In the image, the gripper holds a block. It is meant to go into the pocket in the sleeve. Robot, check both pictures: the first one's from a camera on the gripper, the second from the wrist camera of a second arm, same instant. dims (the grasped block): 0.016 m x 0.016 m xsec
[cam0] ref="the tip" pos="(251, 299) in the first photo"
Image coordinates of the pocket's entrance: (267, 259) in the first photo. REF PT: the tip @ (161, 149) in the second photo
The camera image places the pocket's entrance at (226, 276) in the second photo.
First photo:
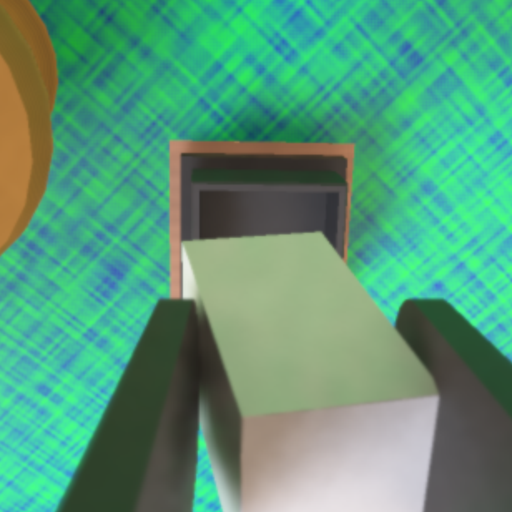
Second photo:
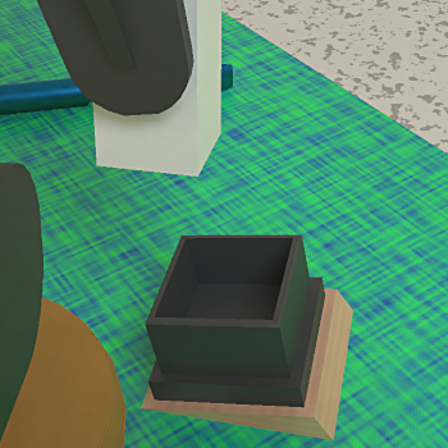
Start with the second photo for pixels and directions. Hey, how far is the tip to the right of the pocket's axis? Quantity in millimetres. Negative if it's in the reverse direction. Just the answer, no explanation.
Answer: -5.1
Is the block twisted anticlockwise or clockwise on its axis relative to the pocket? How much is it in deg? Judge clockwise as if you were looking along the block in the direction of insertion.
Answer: anticlockwise, 2°
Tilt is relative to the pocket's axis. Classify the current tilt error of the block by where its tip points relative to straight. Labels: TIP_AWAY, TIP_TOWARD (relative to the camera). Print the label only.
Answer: TIP_TOWARD
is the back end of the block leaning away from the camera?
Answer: yes
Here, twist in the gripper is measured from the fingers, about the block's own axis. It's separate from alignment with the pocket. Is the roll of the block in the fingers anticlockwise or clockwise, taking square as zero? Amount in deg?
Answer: clockwise, 1°
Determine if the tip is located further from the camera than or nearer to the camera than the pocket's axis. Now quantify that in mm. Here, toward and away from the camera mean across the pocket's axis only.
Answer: nearer, 2.8 mm
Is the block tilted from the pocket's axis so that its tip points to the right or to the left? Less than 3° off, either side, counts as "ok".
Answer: left
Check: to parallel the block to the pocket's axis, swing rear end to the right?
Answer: no
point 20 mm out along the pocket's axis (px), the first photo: (279, 298)
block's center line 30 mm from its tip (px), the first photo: (328, 465)
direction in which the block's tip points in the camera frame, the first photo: [-0.21, -0.45, 0.87]
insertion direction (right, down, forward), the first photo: [-0.05, -0.30, 0.95]
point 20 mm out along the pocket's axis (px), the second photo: (203, 188)
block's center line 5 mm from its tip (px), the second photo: (160, 120)
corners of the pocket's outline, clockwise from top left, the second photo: (185, 238), (293, 237), (272, 319), (154, 317)
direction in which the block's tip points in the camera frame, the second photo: [-0.02, 0.90, 0.44]
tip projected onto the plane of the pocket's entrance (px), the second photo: (201, 293)
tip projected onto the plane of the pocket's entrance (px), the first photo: (239, 236)
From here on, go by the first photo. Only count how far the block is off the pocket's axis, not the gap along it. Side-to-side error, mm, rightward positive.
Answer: -4.5 mm
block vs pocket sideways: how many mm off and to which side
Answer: 4.5 mm, left
